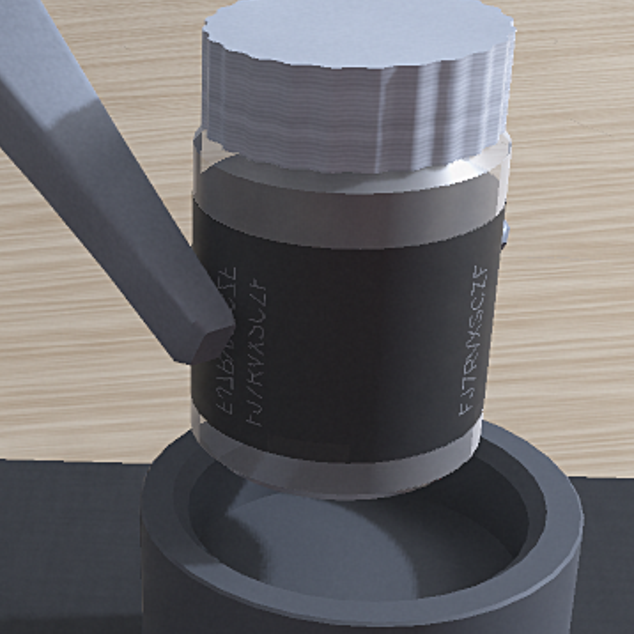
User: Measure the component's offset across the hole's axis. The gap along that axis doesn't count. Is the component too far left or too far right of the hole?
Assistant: left
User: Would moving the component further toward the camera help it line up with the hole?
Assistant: Yes
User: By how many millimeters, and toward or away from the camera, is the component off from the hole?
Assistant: 4 mm away from the camera.
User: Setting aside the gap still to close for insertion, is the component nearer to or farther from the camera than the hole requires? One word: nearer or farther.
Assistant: farther
